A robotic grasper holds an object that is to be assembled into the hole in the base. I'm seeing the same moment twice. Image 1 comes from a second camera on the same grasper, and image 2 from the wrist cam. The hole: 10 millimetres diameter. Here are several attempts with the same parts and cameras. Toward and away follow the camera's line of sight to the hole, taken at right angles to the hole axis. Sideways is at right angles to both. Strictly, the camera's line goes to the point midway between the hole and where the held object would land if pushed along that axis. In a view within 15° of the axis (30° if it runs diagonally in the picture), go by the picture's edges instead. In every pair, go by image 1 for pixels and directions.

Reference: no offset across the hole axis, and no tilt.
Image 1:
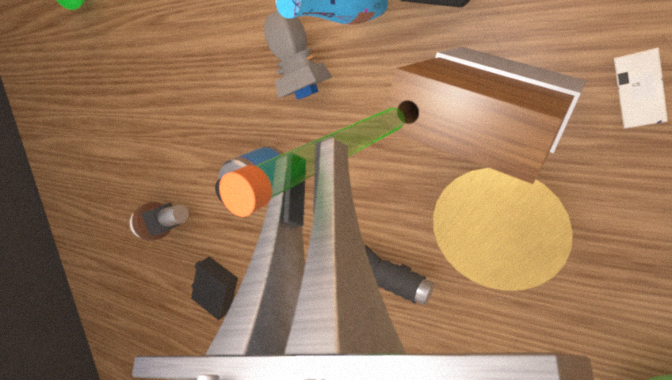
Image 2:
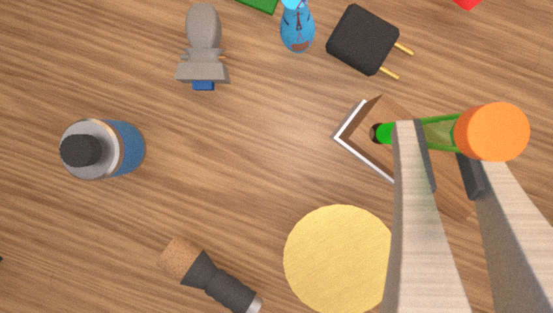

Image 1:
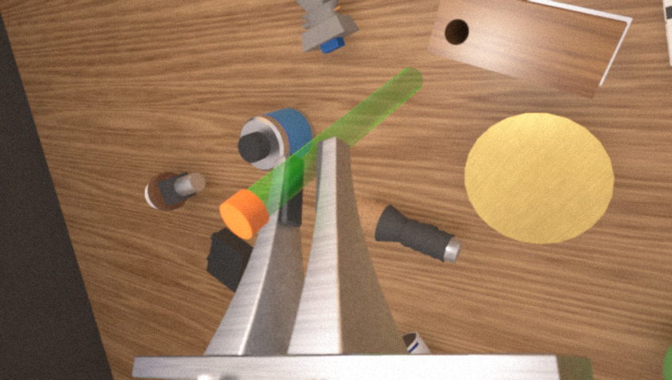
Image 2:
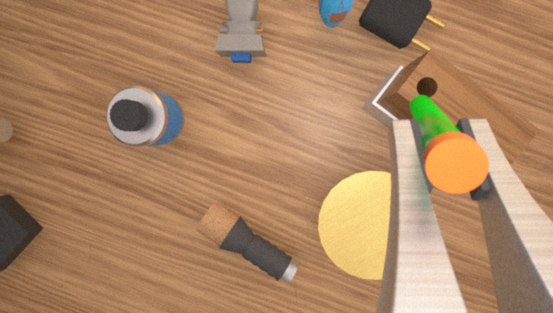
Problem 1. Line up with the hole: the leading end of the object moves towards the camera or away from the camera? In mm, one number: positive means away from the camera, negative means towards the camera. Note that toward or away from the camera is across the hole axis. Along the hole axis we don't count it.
-9.5
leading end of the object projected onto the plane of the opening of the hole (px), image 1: (439, 70)

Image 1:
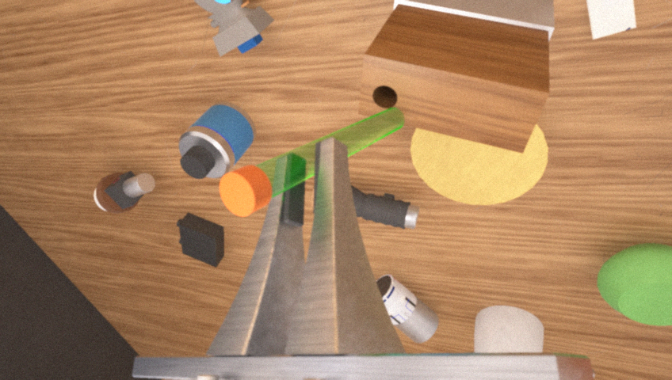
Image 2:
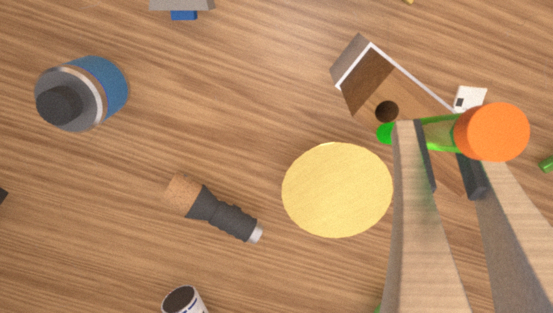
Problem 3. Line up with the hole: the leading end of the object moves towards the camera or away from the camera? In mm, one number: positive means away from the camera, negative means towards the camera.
-5.4
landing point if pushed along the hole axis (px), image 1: (396, 115)

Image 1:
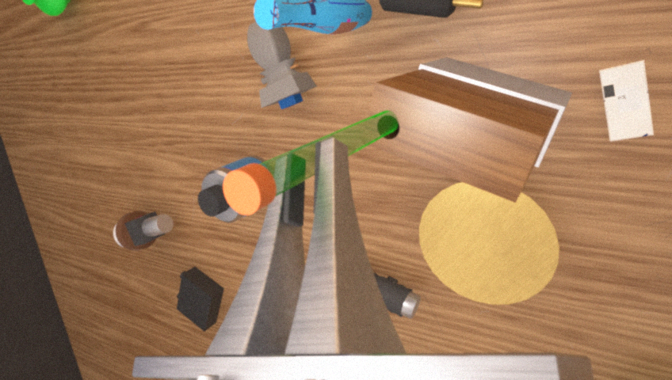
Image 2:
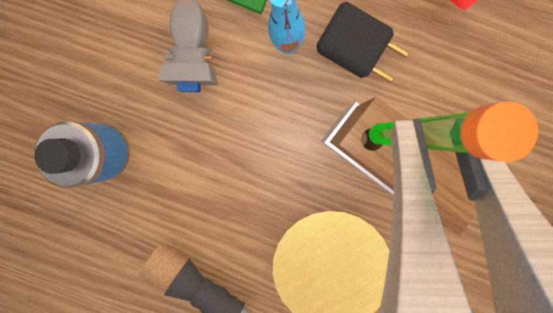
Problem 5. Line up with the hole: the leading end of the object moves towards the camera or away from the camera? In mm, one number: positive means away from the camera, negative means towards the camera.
2.5
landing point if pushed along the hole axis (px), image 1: (390, 120)

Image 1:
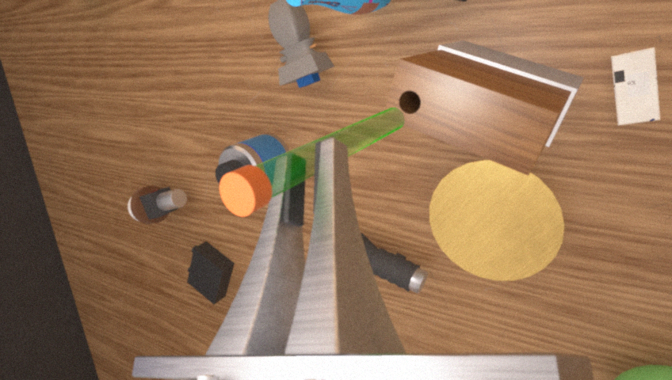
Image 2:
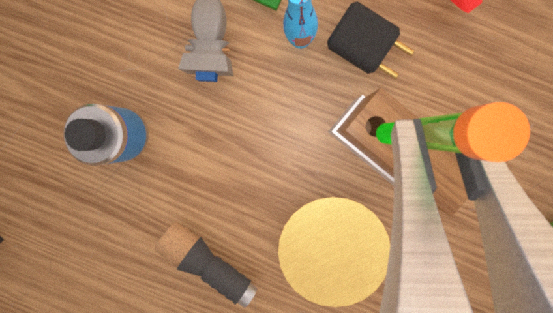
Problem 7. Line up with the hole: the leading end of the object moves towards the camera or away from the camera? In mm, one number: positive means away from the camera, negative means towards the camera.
0.4
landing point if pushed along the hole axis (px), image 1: (413, 109)

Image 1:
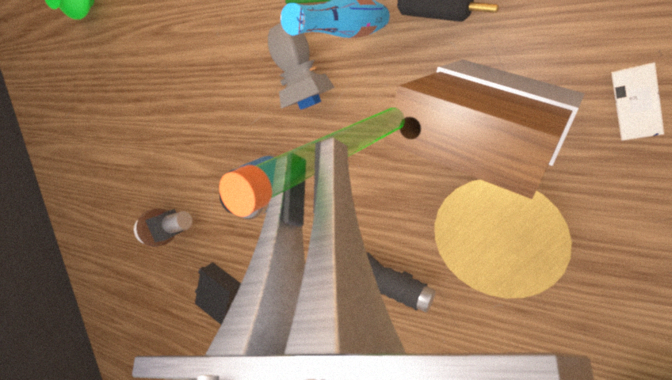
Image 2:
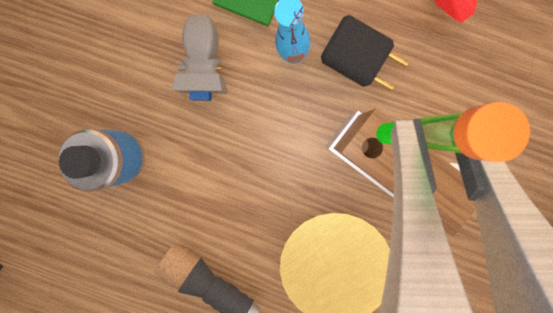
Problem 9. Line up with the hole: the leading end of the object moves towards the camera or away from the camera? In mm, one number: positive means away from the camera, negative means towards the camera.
3.6
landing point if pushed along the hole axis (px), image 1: (410, 111)
